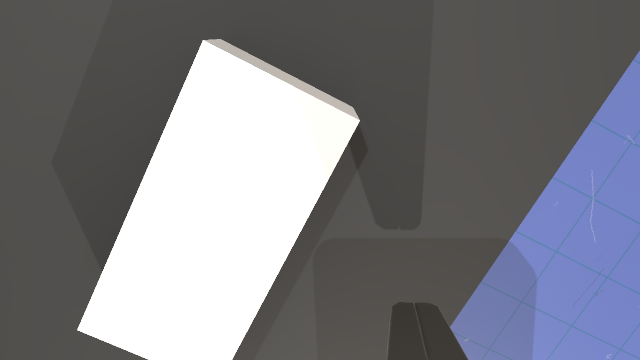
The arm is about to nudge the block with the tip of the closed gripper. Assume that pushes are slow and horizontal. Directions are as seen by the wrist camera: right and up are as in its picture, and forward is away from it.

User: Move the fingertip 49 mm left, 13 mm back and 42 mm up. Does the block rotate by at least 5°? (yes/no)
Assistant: yes
